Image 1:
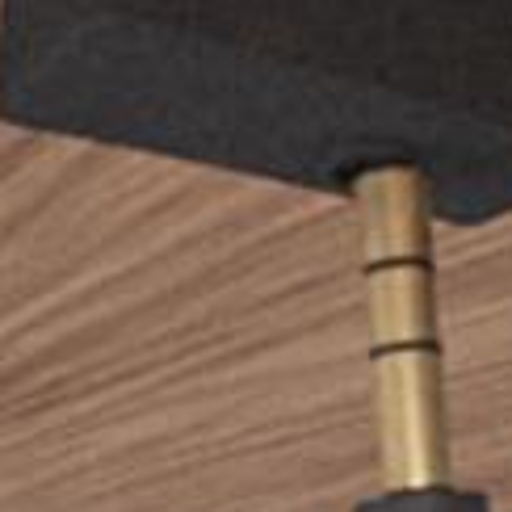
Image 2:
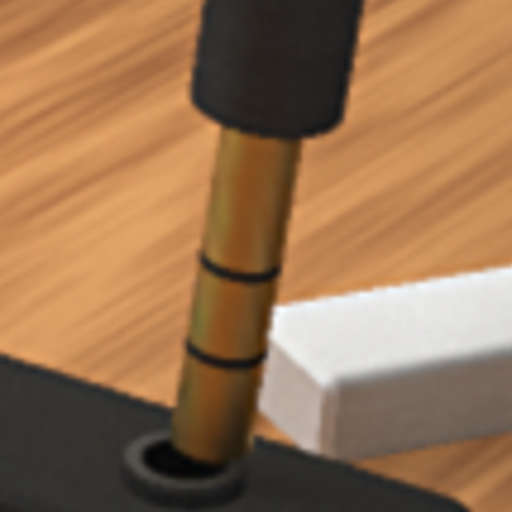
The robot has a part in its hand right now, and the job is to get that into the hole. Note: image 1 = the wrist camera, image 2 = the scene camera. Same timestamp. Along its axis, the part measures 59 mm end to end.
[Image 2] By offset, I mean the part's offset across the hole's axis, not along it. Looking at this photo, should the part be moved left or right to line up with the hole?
It should be moved left.
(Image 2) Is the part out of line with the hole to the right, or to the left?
right
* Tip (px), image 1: (390, 172)
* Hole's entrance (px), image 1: (367, 173)
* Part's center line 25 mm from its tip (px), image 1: (414, 445)
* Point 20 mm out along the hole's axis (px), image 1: (372, 386)
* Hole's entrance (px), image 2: (184, 459)
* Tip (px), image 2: (209, 450)
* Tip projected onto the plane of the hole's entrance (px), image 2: (208, 454)
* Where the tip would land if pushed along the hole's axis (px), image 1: (389, 169)
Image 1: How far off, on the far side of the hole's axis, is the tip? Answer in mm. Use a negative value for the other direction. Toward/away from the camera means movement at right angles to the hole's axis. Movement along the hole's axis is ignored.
-0.8
